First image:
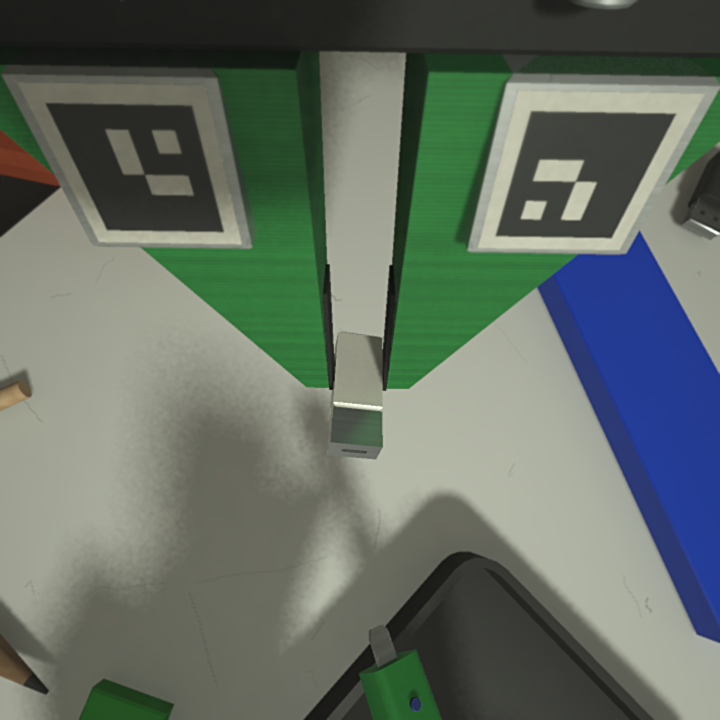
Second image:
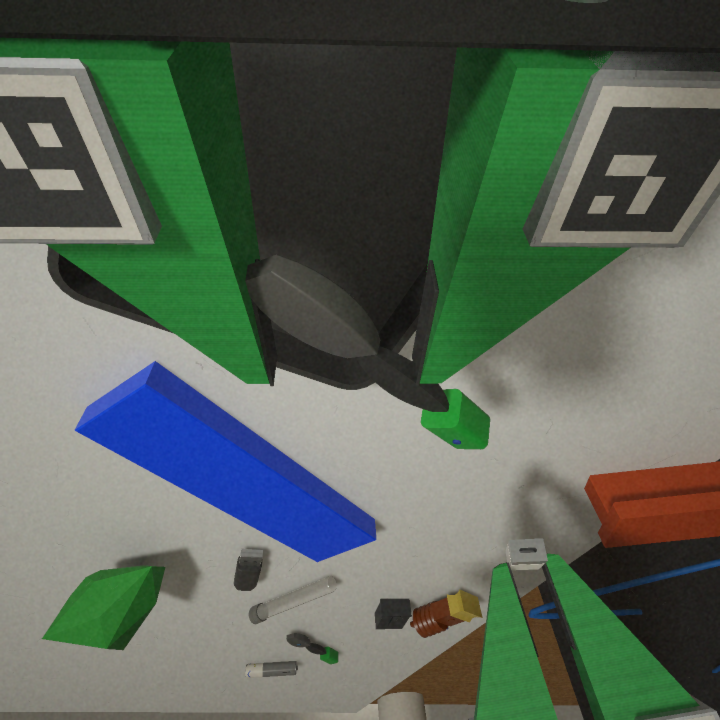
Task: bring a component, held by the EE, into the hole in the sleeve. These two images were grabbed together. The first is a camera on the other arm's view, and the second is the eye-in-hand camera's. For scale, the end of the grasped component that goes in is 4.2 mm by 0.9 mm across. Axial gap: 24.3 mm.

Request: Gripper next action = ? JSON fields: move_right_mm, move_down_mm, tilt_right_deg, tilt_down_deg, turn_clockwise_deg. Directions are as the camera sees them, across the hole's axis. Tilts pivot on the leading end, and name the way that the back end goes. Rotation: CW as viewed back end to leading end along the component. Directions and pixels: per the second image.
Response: {"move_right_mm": 9.1, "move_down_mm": 23.3, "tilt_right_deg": 23, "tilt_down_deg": 2, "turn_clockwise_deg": -15}
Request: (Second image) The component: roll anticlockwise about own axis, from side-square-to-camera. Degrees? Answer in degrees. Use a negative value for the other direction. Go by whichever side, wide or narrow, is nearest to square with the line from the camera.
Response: +34
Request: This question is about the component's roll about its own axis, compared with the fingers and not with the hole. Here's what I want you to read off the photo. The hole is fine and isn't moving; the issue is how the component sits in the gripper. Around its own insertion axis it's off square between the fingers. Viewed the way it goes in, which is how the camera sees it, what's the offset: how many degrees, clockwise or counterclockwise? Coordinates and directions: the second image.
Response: 16 degrees clockwise
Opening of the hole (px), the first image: [354, 451]
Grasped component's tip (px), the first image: [375, 627]
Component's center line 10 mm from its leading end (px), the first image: [396, 689]
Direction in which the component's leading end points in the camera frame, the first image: [-0.35, -0.82, 0.44]
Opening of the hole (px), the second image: [528, 550]
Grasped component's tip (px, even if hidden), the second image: [480, 438]
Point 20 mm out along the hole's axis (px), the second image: [535, 538]
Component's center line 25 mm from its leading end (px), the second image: [432, 402]
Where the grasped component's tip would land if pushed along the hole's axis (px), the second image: [480, 466]
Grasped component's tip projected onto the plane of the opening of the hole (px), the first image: [376, 496]
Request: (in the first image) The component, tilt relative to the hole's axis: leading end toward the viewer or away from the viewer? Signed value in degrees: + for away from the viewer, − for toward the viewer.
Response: -6
